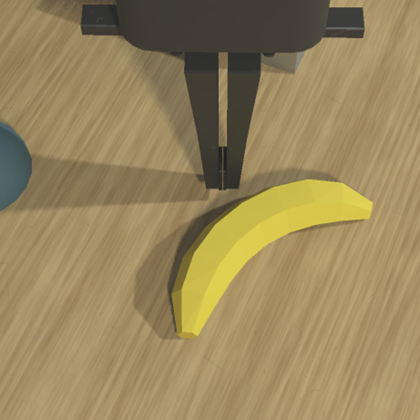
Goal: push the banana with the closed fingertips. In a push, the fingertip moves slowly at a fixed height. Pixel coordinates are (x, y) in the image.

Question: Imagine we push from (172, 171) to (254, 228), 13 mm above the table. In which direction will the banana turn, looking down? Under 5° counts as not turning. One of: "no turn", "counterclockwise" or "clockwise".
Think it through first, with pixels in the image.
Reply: In the image, it goes mostly right.
The center of mass is at (257, 234).
The push's line passes through the center of mass.
Pushing right, through the center of mass, slides it with almost no turn.
Answer: no turn
